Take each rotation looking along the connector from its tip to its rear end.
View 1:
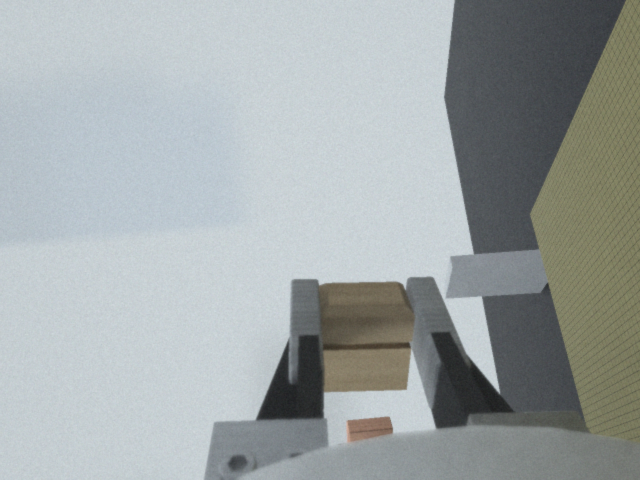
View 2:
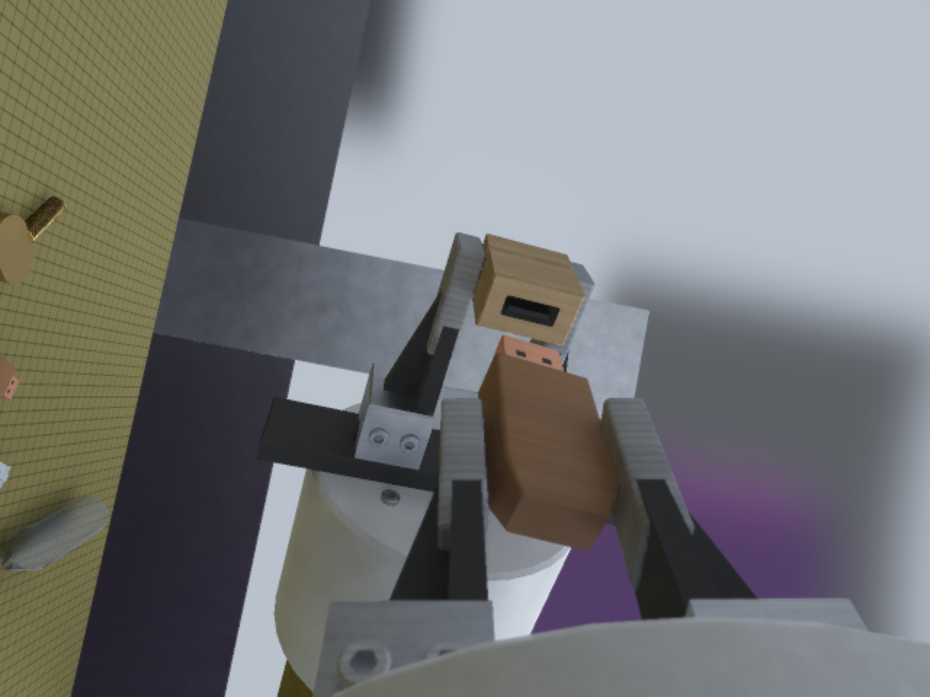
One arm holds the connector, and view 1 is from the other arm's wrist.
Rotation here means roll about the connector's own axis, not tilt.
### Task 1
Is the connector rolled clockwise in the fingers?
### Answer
No

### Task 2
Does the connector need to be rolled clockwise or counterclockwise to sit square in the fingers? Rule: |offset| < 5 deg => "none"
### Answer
Clockwise
